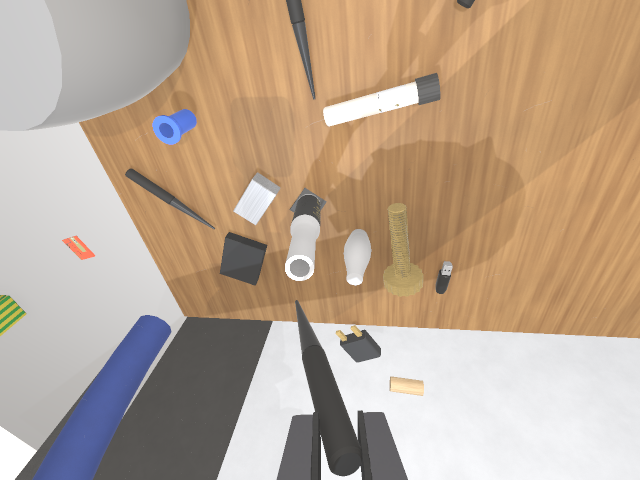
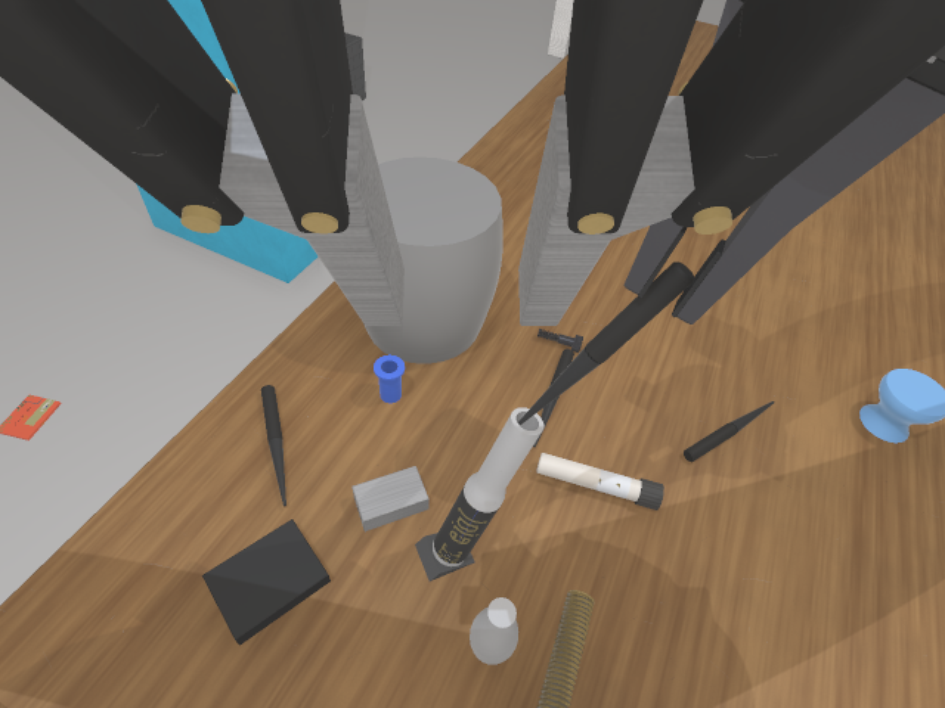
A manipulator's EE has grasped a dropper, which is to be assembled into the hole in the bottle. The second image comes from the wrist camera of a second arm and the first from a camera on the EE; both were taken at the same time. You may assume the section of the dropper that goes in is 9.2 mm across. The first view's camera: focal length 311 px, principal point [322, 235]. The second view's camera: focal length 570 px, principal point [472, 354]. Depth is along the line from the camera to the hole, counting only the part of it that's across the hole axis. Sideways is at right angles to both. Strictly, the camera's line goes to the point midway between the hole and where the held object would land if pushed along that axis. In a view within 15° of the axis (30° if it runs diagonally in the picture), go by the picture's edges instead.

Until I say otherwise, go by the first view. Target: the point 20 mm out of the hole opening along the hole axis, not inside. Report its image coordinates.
[296, 286]

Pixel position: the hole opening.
[299, 268]

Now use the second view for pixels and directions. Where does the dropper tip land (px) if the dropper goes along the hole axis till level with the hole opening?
[511, 437]

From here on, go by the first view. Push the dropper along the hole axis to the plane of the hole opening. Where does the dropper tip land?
[298, 291]

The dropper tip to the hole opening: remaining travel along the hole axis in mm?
10.6 mm

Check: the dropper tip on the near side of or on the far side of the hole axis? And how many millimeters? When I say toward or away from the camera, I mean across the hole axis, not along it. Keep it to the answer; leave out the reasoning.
15.3 mm to the far side

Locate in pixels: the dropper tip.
[296, 301]

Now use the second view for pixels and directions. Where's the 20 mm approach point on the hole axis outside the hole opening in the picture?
[544, 393]

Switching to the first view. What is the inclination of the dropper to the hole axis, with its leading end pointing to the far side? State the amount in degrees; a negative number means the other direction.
9

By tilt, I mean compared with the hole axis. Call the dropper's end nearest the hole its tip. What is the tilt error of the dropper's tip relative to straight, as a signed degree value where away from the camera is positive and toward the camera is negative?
+9°

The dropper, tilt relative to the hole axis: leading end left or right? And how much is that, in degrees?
11 degrees left

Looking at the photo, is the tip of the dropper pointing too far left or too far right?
It's pointing too far left.

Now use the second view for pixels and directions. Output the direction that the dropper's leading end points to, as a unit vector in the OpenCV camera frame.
[-0.55, 0.62, 0.56]

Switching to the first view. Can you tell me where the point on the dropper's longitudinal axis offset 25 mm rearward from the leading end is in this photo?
[303, 324]

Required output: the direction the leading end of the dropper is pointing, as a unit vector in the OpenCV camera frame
[-0.22, -0.25, 0.94]

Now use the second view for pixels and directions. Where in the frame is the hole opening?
[527, 421]

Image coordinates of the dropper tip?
[519, 423]

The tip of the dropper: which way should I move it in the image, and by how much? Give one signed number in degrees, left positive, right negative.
-13°

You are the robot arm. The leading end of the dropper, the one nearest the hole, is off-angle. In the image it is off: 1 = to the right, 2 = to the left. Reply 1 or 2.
2
